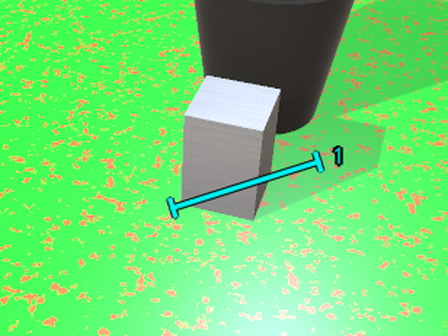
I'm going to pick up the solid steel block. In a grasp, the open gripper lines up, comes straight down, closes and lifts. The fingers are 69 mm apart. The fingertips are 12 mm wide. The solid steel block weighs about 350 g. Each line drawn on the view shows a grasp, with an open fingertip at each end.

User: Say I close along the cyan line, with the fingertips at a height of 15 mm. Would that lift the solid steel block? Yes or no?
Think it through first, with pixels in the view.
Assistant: Open fingertips: (172, 207) and (318, 161)
Way in: clear.
The fingers overlap it by 31 mm from their tips.
They meet a corner or a slope.
That's too steep for friction to hold.
Answer: No
